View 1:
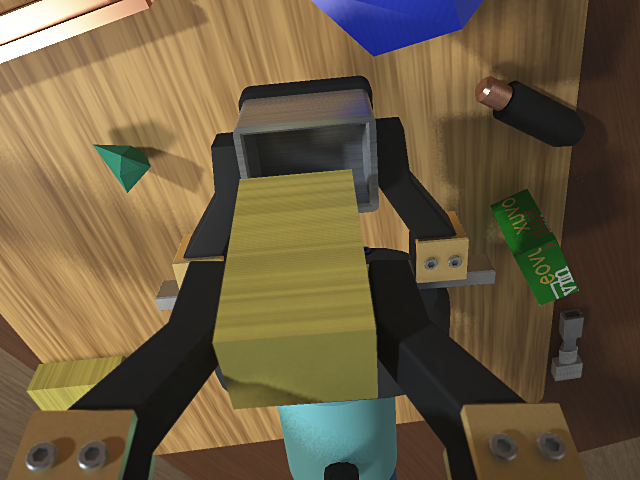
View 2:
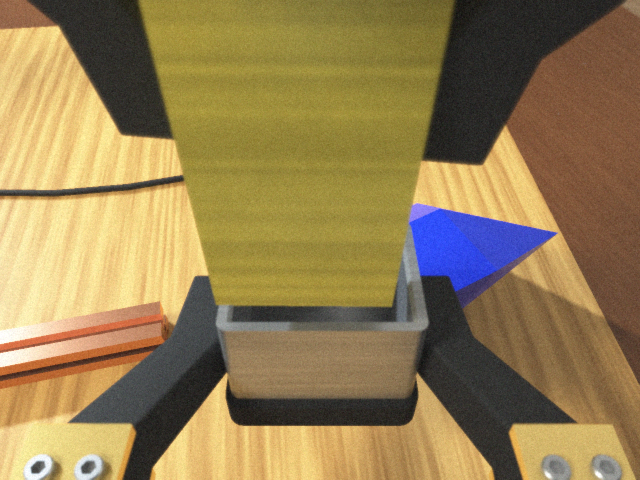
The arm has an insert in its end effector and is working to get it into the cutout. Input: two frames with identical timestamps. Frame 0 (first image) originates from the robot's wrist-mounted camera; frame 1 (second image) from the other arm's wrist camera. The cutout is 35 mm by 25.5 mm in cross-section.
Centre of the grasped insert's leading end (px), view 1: (299, 206)
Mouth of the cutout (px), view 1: (308, 171)
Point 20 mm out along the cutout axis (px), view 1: (308, 204)
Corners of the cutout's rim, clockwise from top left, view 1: (242, 136), (366, 124), (370, 204), (256, 214)
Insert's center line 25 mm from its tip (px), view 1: (299, 263)
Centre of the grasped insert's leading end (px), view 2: (305, 258)
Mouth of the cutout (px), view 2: (322, 270)
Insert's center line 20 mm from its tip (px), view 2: (303, 180)
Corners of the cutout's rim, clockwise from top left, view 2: (244, 228), (399, 228), (413, 319), (230, 319)
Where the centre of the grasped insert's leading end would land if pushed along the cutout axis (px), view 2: (306, 292)
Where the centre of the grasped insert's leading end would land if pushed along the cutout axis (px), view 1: (300, 190)
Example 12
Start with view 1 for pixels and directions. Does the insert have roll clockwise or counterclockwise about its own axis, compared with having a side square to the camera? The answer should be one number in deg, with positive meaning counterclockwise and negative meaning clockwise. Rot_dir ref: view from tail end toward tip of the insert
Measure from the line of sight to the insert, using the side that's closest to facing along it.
6
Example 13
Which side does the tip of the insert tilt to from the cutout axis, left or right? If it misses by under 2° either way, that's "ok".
ok
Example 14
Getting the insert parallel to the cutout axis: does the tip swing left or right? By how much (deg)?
Right, 1°
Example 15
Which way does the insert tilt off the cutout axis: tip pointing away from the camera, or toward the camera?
Toward
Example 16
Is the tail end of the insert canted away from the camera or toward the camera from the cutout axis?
Away
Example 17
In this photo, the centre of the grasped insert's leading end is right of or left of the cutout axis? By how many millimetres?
Left, 2.4 mm
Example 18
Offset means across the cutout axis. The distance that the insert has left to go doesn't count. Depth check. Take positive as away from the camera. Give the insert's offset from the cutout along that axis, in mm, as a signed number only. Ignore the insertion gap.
+6.3
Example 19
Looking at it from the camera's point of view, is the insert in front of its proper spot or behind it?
behind
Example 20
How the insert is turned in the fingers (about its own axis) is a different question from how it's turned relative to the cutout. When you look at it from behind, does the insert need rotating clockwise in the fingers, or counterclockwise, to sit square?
clockwise
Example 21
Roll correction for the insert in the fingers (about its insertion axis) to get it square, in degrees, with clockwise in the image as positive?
6°
